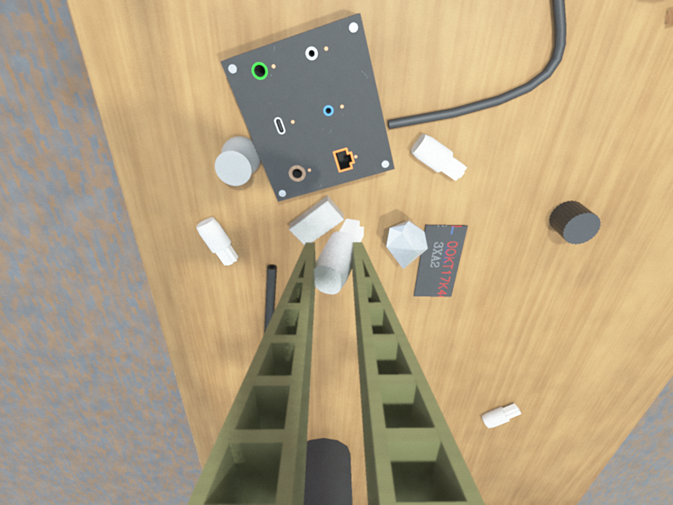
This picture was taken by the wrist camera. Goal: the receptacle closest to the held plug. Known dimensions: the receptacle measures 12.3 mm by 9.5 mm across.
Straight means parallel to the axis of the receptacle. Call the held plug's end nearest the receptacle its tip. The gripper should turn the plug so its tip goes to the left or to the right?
So the tip goes to the left.

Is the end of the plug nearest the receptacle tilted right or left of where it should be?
right

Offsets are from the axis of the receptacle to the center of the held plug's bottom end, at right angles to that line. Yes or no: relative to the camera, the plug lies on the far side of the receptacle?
Yes

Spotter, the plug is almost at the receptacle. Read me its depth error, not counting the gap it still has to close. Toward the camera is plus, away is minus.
-9.8 mm

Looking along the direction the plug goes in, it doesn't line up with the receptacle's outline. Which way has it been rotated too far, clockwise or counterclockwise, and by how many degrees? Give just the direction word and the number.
clockwise 16

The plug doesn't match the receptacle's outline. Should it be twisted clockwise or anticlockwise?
anticlockwise

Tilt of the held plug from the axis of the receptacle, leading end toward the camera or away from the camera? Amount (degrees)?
Toward, 3°

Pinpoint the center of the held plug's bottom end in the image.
[352, 229]

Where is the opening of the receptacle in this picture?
[342, 160]

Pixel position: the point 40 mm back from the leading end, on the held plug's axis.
[327, 280]

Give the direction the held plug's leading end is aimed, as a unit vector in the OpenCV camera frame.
[0.30, -0.57, 0.76]

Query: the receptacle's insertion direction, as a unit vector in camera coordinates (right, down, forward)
[-0.01, -0.53, 0.85]

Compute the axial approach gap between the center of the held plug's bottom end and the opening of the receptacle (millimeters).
78.0 mm

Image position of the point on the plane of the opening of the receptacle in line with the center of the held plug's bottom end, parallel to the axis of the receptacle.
[347, 174]

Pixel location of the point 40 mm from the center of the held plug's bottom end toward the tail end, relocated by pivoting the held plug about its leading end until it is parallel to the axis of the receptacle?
[357, 276]
